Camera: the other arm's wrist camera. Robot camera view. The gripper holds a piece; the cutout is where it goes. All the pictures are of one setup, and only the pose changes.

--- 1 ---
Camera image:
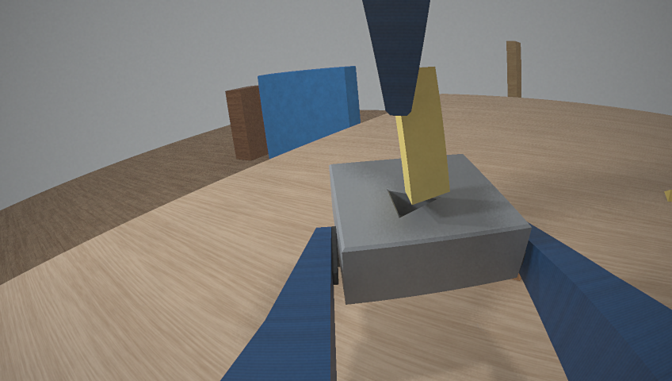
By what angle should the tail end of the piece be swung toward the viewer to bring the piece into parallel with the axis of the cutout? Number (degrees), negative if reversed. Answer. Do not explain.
13
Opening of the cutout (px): [408, 200]
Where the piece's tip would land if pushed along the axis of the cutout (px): [421, 205]
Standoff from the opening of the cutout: 2.7 mm

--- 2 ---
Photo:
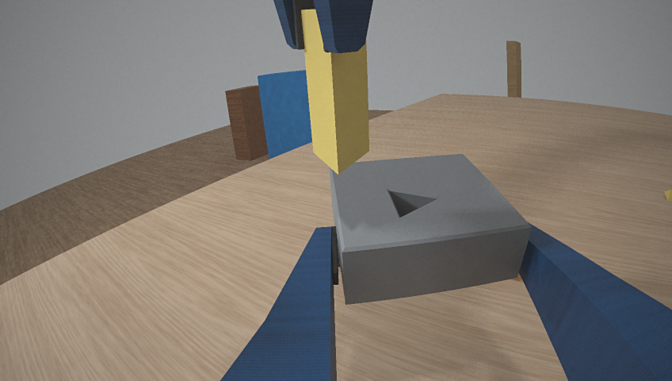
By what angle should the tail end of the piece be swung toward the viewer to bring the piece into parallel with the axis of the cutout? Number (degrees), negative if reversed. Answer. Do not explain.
-2
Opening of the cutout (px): [408, 200]
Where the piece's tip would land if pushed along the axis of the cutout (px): [344, 224]
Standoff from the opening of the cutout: 15.6 mm

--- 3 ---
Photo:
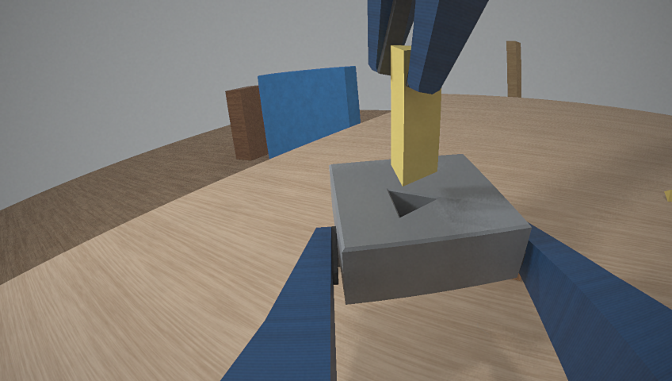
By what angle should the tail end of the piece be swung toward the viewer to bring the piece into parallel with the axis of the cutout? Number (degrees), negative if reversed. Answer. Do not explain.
0
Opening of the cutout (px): [408, 200]
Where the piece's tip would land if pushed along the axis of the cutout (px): [409, 200]
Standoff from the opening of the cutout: 7.1 mm

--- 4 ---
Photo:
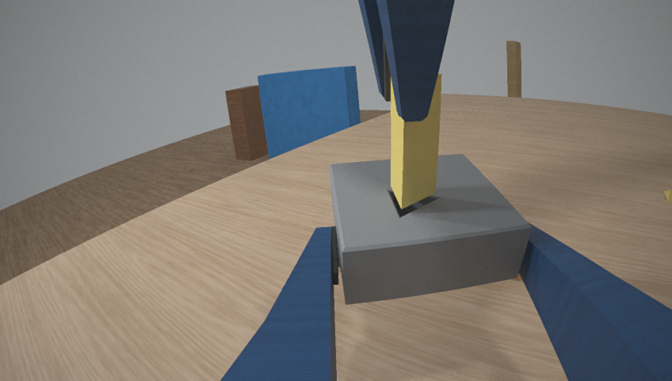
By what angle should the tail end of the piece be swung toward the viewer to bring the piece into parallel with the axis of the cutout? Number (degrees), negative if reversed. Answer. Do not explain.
0
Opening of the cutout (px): [408, 200]
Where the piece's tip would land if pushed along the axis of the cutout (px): [408, 200]
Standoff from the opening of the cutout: 1.4 mm

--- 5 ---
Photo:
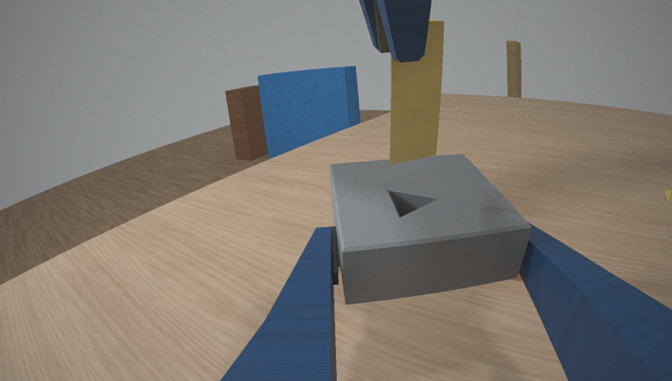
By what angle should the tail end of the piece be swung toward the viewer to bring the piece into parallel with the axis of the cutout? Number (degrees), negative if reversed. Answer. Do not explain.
-4
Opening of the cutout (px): [408, 200]
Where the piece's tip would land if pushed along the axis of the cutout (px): [404, 204]
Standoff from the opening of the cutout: 13.1 mm

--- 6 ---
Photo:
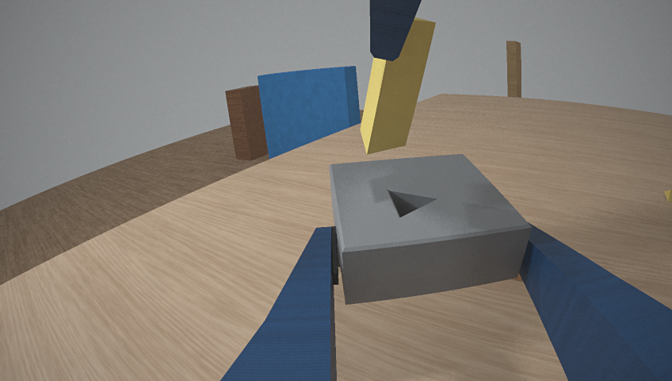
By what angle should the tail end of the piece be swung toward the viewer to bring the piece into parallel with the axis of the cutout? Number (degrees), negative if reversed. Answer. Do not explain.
-6
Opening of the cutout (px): [408, 200]
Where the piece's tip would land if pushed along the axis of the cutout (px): [378, 198]
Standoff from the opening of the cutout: 14.5 mm

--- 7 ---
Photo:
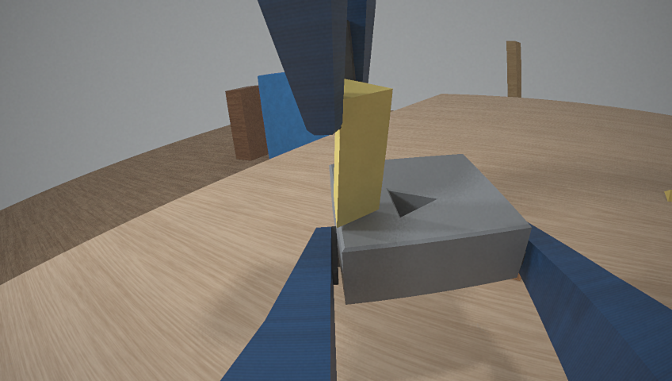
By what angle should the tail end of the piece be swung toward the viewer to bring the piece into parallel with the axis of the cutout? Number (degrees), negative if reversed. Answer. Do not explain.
-8
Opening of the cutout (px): [408, 200]
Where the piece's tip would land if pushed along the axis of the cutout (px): [350, 214]
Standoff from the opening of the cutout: 1.3 mm
